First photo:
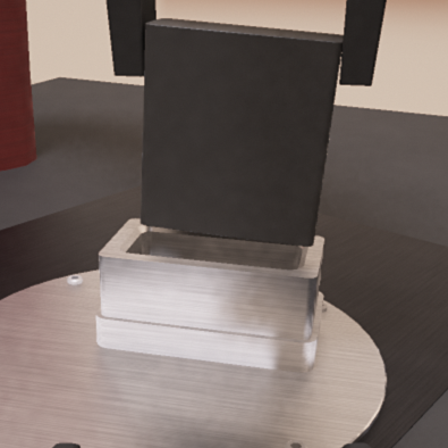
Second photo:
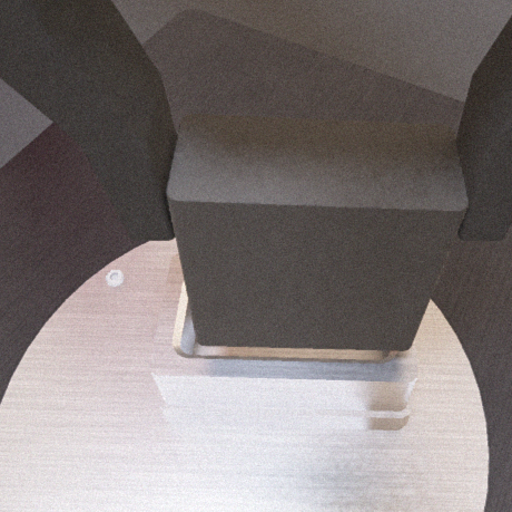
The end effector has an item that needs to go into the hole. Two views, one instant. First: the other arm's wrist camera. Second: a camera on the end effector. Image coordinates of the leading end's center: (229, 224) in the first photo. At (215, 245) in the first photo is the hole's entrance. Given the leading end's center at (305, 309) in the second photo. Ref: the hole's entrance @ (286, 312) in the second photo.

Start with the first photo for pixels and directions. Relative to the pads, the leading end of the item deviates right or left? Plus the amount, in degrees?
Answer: Left, 3 degrees
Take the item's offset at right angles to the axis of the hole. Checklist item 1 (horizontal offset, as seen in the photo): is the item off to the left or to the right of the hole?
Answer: Right
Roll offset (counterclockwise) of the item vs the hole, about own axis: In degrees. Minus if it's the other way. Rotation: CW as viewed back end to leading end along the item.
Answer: 1
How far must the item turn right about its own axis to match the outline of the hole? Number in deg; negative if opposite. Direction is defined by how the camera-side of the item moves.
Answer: -1
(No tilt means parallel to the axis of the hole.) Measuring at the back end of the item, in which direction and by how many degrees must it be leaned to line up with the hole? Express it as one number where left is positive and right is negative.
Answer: +2°
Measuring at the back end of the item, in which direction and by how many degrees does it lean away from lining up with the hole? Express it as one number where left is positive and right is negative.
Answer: -2°
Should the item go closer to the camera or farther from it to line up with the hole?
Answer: Farther
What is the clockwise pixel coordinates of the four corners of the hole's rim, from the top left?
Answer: (143, 225), (304, 241), (297, 268), (122, 250)
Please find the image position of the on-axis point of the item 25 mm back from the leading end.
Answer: (236, 153)
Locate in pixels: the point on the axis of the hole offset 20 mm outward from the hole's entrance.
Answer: (217, 191)
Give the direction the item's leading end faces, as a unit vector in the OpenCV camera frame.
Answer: [-0.07, 0.88, 0.46]
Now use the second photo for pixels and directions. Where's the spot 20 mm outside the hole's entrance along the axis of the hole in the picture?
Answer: (285, 278)
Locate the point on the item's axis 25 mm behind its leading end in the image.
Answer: (309, 261)
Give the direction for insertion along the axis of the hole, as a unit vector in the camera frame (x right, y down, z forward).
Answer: [-0.02, 0.64, 0.77]
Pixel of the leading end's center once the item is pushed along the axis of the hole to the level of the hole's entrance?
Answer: (305, 324)
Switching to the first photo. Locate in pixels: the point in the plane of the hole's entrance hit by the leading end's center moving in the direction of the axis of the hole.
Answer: (228, 251)
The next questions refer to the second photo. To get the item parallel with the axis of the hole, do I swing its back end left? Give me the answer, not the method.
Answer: Yes
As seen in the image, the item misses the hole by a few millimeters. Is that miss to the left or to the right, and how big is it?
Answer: To the right, 5.3 mm
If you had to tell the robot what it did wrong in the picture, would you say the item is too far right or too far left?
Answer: I'd say it's too far right.
